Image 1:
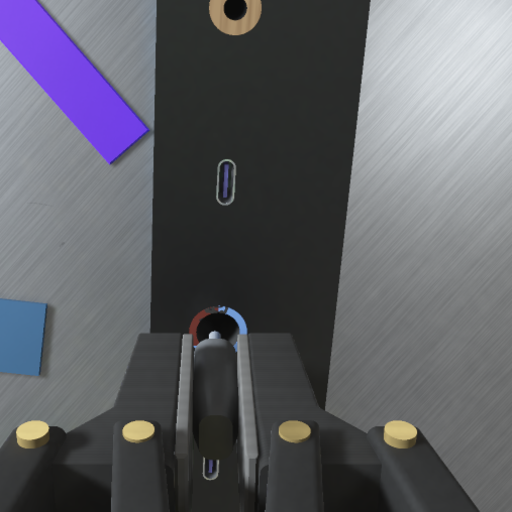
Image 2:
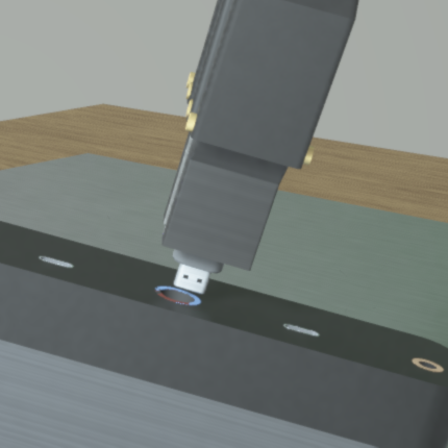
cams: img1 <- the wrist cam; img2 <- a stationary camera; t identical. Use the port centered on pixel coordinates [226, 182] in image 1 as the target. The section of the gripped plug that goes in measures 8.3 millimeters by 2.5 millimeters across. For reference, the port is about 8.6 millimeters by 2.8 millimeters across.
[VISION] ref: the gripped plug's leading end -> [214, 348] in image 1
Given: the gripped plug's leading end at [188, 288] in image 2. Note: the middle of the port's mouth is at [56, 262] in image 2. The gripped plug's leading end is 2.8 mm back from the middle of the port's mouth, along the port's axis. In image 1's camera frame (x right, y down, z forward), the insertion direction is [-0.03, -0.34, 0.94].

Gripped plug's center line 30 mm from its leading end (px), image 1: [215, 437]
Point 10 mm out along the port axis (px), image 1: [228, 197]
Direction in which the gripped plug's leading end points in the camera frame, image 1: [0.00, -0.37, 0.93]
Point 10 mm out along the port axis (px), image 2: [65, 226]
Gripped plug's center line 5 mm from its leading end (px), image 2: [194, 271]
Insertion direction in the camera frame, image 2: [-0.23, 0.94, 0.24]
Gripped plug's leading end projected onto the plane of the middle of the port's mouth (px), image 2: [186, 298]
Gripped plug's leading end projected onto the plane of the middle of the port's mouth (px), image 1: [214, 341]
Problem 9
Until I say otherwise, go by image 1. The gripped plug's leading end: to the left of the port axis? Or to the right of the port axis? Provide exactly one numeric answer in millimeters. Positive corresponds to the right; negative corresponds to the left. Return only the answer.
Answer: -6
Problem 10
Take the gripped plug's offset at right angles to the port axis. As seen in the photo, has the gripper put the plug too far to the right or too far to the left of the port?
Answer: It has put it too far to the left.
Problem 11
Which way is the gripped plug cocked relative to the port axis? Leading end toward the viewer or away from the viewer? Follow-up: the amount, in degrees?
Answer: Toward, 1°
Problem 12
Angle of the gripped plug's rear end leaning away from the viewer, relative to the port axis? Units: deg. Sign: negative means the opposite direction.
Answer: +1
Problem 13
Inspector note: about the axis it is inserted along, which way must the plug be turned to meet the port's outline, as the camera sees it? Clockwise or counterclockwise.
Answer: clockwise
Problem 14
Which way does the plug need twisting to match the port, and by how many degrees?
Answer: Clockwise, 3°
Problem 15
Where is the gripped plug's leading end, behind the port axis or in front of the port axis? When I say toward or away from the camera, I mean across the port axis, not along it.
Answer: Behind
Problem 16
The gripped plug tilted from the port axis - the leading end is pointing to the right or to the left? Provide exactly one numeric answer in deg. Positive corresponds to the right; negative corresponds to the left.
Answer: +2
